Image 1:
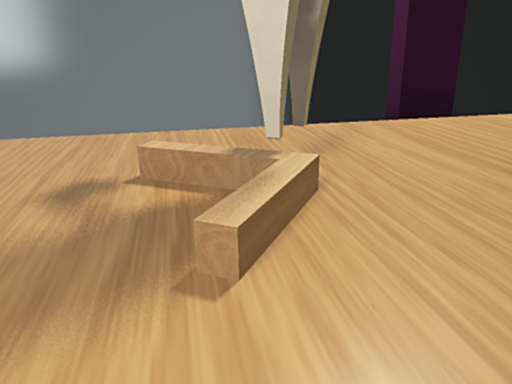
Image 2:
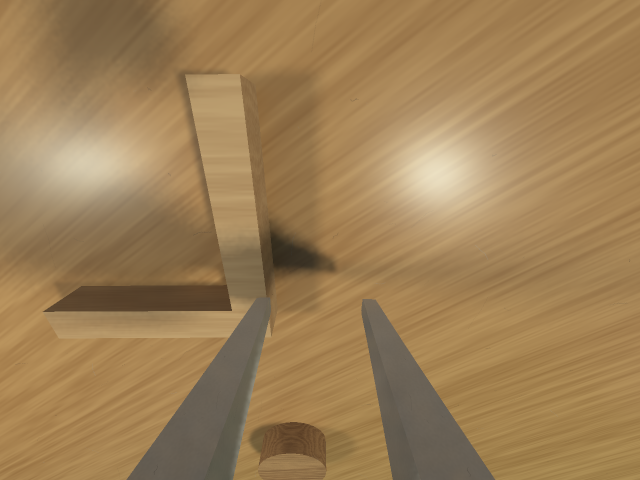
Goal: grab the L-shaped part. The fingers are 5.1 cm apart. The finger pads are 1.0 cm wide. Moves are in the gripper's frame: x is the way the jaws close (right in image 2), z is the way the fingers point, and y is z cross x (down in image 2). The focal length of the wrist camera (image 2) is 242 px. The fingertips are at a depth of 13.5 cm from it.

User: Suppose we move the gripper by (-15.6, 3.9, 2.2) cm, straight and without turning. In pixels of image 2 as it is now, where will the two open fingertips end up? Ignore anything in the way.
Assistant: (57, 323) and (130, 324)

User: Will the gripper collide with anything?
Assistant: Yes
